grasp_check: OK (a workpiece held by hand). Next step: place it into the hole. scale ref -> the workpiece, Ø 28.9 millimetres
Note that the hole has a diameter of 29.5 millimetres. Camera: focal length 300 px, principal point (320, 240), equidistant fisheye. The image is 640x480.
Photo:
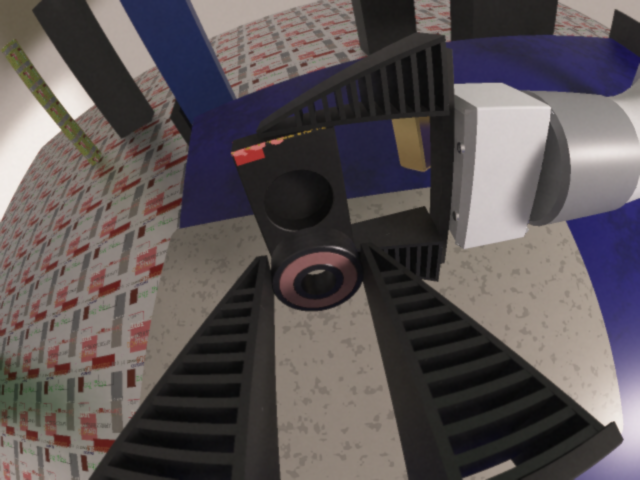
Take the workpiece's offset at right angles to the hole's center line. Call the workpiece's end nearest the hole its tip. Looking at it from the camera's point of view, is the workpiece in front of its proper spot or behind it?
behind

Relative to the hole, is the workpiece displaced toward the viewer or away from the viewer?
Away from the viewer

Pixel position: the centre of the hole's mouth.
(299, 202)

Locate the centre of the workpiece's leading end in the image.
(314, 262)

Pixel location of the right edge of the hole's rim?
(333, 193)

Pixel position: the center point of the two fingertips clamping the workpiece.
(315, 265)

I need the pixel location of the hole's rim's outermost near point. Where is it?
(291, 172)

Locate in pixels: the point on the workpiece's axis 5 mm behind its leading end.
(316, 272)

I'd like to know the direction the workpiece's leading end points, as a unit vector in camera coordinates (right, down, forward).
[-0.15, -0.61, 0.78]

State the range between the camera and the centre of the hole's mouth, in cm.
12.7 cm

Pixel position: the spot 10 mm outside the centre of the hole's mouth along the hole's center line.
(302, 215)

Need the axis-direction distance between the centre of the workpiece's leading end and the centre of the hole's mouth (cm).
3.56

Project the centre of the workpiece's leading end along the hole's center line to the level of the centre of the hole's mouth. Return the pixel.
(299, 206)

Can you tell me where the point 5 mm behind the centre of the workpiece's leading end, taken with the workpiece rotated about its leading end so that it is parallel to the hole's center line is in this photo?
(317, 272)
